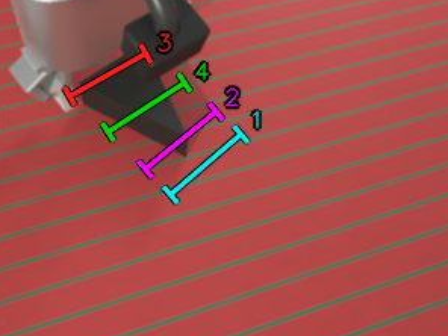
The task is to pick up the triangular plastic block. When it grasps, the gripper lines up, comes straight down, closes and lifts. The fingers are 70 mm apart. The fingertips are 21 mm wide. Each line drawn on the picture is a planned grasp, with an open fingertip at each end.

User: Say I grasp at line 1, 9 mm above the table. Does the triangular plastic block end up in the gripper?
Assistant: No.
